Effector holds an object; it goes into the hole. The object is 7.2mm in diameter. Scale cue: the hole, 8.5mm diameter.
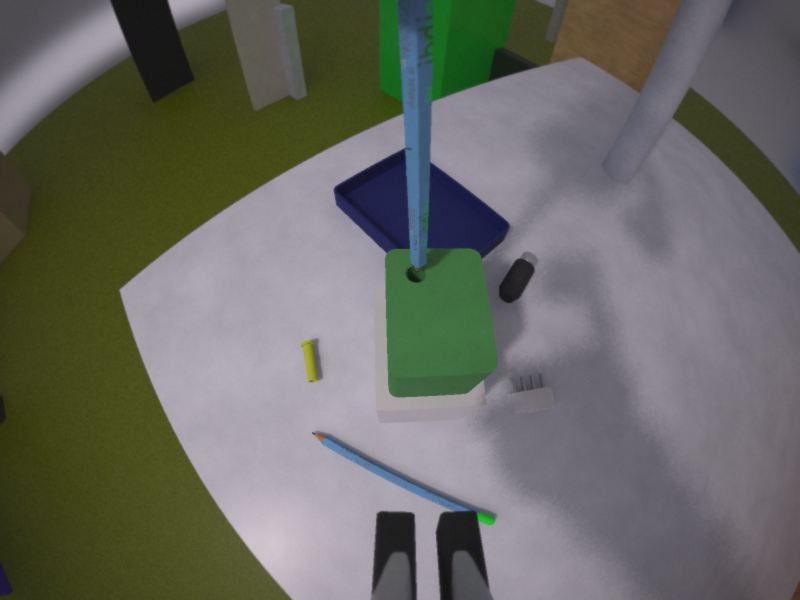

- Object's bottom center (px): (418,271)
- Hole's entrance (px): (416,273)
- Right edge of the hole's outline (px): (425,274)
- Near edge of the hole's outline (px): (415,281)
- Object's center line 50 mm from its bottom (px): (418,199)
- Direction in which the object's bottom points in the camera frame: [0.05, 0.37, 0.93]
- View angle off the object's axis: 26°
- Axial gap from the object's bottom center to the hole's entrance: 1.1 mm
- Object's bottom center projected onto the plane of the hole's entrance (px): (418,272)

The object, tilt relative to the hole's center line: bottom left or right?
Right

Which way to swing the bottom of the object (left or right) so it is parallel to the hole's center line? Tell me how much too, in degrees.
Left, 4°

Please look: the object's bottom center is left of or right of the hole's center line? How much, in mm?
Right, 0.7 mm

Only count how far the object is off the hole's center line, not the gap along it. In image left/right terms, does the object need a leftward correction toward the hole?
Yes

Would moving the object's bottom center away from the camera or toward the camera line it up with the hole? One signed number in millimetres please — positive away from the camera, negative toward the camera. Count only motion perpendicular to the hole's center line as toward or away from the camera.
-0.4

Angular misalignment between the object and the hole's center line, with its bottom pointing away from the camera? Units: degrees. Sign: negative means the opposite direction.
5
